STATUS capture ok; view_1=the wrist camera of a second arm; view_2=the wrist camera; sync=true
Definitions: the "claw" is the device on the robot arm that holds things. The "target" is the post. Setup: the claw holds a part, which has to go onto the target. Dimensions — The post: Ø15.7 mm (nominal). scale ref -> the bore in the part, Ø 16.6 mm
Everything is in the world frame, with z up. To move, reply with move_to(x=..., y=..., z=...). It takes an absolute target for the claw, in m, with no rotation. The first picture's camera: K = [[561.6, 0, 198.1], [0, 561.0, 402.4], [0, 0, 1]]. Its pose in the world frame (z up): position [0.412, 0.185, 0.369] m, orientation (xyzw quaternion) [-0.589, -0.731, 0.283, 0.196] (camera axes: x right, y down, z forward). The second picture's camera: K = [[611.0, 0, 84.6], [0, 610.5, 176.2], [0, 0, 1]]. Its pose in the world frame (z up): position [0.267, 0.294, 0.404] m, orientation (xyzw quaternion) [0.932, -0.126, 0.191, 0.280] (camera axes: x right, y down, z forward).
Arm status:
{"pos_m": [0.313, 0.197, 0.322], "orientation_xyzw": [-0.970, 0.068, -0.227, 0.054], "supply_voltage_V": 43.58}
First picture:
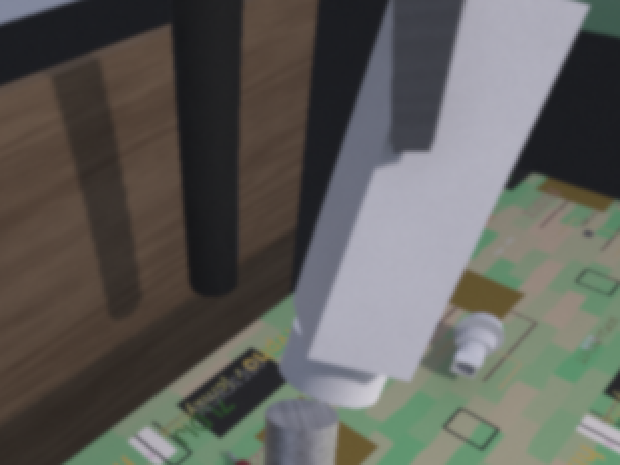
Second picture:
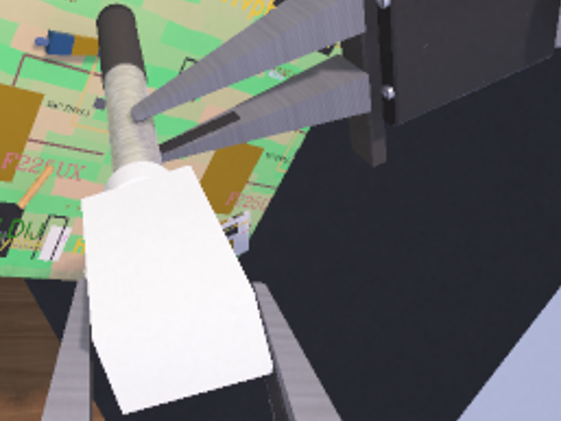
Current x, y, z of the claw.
[0.313, 0.197, 0.322]
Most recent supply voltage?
43.58 V
